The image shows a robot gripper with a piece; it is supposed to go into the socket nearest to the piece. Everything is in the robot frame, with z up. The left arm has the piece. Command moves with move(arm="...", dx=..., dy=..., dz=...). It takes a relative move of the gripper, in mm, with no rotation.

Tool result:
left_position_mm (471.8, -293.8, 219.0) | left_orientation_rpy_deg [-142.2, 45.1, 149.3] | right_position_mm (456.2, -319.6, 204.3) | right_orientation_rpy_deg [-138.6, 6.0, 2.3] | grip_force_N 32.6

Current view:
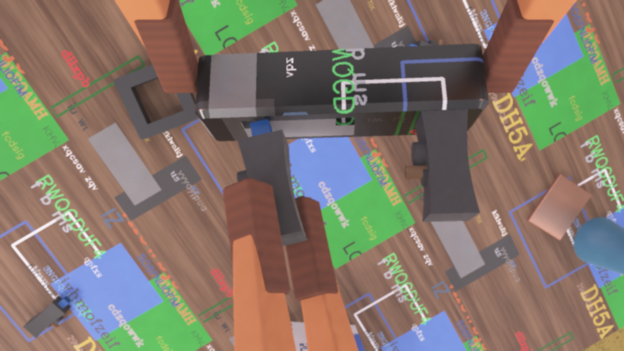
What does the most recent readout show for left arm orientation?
[-142.2, 45.1, 149.3]

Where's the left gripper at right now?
(471.8, -293.8, 219.0)
